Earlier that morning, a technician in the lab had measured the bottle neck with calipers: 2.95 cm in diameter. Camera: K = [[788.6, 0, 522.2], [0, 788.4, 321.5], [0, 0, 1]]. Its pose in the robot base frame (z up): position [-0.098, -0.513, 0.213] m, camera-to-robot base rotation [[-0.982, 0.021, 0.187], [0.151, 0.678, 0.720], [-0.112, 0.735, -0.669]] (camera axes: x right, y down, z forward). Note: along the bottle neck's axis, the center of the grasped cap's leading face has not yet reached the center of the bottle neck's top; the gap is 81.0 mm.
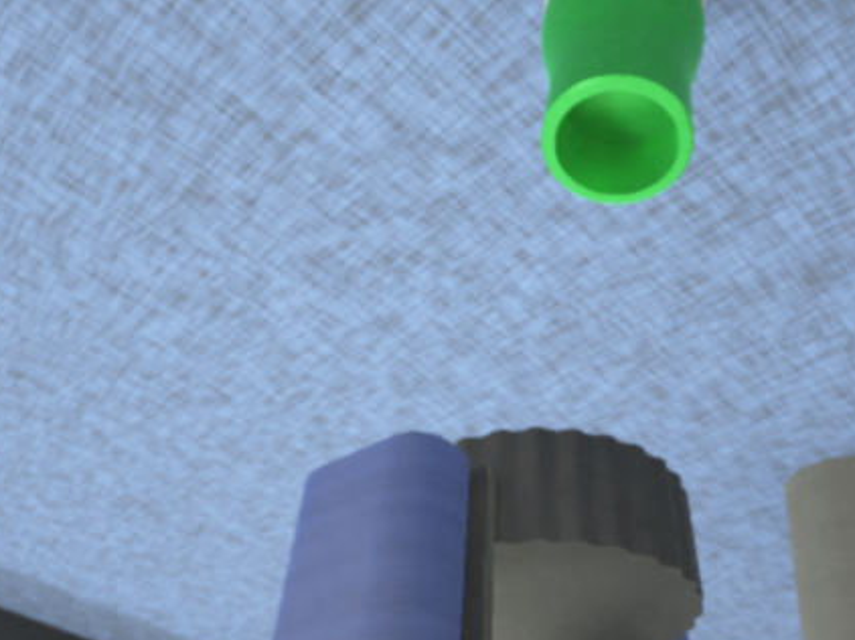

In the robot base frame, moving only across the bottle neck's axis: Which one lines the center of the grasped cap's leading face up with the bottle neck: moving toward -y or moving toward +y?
+y
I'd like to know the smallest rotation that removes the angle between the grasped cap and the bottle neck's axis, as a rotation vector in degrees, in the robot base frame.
[1, 6, 0]
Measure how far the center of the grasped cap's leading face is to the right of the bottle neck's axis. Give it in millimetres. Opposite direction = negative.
-7.0
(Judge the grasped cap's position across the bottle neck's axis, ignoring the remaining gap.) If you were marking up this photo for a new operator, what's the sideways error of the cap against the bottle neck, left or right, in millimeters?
Left, 7.0 mm
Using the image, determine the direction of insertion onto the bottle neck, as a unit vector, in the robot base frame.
[0.00, 0.00, -1.00]
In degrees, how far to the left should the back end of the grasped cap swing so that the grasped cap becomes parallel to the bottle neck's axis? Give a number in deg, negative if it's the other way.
6
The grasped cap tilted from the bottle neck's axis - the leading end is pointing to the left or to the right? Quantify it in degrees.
6 degrees left
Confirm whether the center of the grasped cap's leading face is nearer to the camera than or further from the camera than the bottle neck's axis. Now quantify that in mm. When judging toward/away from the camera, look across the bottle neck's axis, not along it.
3.2 mm nearer
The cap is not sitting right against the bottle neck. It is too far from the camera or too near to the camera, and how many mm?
Too near to the camera, by 3.2 mm.
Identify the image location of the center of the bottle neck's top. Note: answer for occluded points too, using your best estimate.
x=616, y=146
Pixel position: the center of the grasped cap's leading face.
x=539, y=511
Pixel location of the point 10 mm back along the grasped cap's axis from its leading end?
x=540, y=590
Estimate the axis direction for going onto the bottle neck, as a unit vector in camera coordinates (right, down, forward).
[0.11, -0.74, 0.67]
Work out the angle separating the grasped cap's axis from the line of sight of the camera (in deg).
61
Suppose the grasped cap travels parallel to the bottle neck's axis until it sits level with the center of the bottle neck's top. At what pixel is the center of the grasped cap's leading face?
x=580, y=129
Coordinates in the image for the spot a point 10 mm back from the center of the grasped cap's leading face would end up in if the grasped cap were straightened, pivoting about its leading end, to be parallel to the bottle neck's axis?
x=530, y=590
